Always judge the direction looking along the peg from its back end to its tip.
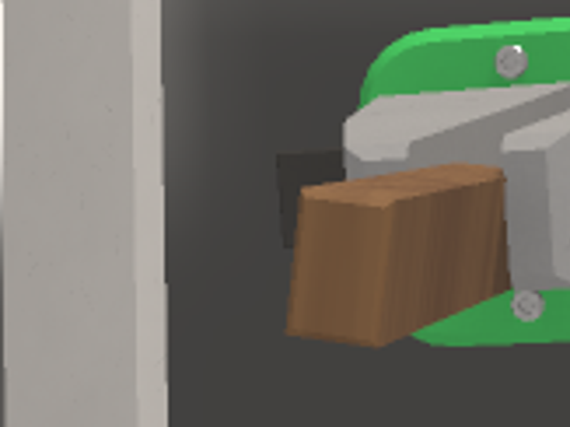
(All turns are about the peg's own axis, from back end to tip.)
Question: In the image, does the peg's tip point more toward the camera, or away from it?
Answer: toward

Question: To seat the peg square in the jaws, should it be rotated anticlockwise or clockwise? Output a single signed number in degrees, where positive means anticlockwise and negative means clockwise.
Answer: -10.7
